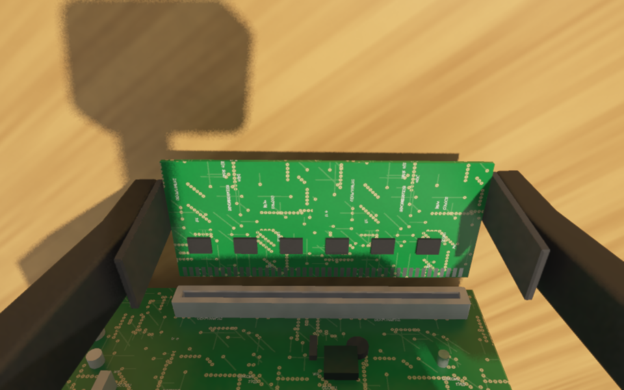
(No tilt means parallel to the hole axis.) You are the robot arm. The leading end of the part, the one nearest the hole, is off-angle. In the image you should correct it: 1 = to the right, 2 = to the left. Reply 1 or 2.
1
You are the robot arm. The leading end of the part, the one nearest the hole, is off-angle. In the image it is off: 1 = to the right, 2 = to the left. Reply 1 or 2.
2
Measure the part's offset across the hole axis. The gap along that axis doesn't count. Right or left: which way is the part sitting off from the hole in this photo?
right
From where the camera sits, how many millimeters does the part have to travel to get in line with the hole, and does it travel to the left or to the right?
2 mm, to the left
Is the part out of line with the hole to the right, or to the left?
right
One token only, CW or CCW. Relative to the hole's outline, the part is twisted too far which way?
CCW
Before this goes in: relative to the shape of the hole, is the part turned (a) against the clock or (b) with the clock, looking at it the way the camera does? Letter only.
a
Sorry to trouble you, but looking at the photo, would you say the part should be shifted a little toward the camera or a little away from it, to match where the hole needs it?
away
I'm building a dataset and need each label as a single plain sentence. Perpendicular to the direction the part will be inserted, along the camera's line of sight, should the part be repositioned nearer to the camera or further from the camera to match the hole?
It should be repositioned further from the camera.
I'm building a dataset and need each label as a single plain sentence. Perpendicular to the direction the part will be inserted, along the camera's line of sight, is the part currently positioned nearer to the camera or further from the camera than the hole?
It is positioned nearer to the camera.
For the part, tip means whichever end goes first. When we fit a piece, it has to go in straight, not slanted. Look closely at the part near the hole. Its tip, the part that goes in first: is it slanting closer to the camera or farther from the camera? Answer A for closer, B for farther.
A
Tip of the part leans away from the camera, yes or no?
No
